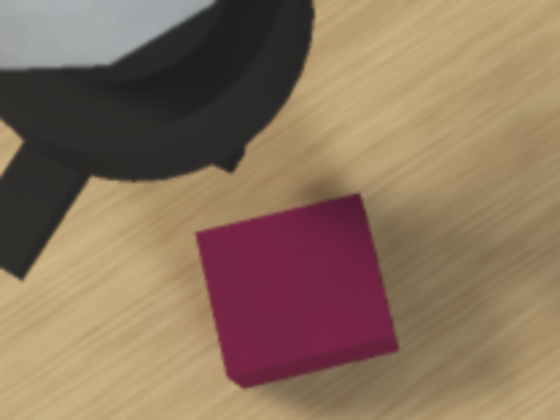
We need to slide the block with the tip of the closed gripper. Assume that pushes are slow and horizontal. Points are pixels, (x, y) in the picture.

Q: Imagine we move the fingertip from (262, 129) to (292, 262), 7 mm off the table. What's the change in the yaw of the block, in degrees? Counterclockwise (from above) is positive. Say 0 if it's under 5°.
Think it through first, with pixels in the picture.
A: In the picture, it goes mostly down.
The center of mass is at (300, 293). Projected to the push's height, it's at (303, 299).
The push's line passes through the center of mass.
Pushing down, through the center of mass, slides it with almost no turn.
Answer: 0
